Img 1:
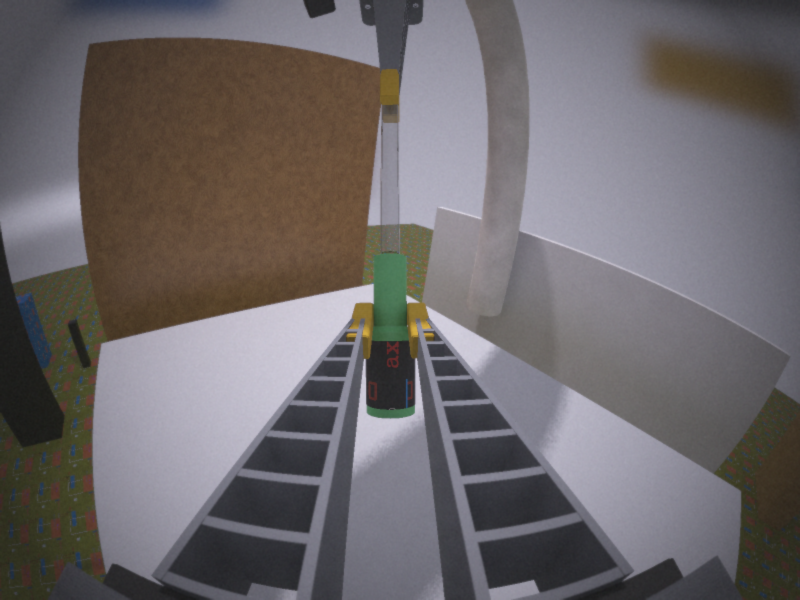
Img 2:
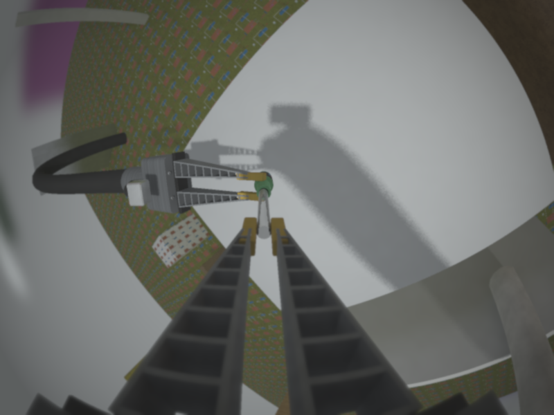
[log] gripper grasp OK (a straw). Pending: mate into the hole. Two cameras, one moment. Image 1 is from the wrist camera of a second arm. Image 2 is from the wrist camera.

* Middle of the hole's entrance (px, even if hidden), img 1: (389, 256)
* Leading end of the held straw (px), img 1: (390, 253)
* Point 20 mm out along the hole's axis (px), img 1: (389, 215)
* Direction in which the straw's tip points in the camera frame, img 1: [0.01, 1.00, -0.06]
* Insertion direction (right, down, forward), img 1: [0.01, 1.00, -0.05]
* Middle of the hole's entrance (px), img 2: (263, 192)
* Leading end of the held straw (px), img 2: (263, 193)
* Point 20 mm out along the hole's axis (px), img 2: (263, 198)
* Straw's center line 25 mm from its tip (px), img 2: (263, 200)
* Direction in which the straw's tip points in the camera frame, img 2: [-0.05, -0.33, 0.94]
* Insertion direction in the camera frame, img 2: [-0.04, -0.33, 0.94]
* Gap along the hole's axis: 1 mm
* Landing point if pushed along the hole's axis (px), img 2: (263, 192)
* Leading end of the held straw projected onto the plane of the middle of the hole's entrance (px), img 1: (390, 256)
